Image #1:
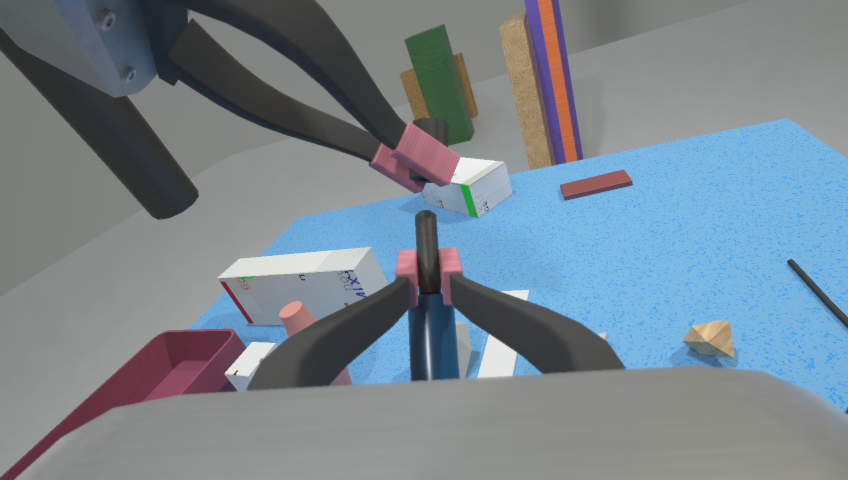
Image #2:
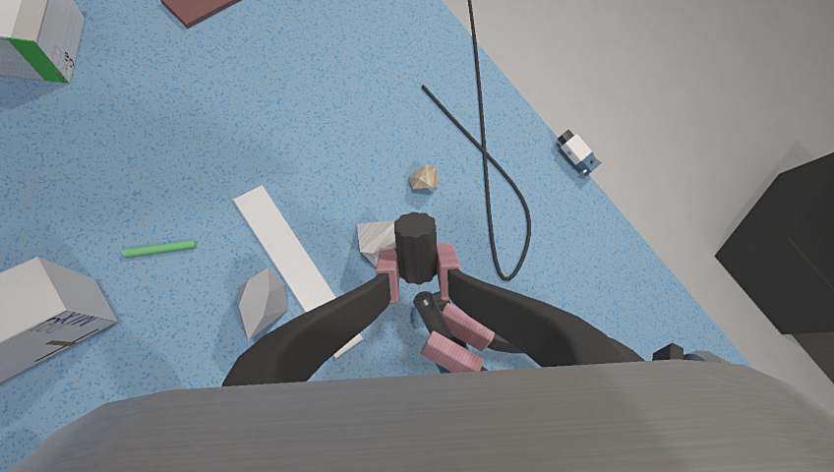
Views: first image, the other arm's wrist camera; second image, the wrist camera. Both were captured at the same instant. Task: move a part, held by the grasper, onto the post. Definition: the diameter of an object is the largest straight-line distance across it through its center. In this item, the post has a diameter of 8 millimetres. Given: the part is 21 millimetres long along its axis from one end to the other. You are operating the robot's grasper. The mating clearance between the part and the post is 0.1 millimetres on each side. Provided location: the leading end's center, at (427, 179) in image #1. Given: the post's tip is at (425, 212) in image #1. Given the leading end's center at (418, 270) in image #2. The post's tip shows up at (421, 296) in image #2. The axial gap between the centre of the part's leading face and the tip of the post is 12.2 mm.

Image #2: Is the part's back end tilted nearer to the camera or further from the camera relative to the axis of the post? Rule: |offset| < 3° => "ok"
Nearer
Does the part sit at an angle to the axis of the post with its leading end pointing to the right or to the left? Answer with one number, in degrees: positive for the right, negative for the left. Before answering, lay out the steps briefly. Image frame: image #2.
Leading end at (418, 270)
20 mm back along its center line: (415, 226)
If it were straight, that would be at (397, 228)
The difference has a component of 16.6 px to the right
At about 3.04 px/mm, that's 16.6 / 3.04 = 5.5 mm
Its back end leans asin(5.5 / 20) = 16° that way, so its leading end points to the left
Answer: -16
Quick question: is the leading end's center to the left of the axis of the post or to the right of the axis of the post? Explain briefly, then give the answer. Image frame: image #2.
Leading end at (418, 270), post at (421, 296)
Gap along the axis ≈ 12.2 mm
Pushed straight on, it lands at (429, 293)
Its miss has a component of 8.1 px to the right
Scale that way ≈ 2.67 px/mm
Offset = 8.1 / 2.67 = 3.0 mm
Answer: Right
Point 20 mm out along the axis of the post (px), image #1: (422, 165)
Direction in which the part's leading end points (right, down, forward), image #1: [-0.05, 1.00, -0.06]
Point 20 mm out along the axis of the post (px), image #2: (401, 257)
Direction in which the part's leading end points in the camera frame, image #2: [0.05, 0.78, 0.62]
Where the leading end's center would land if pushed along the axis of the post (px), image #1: (429, 209)
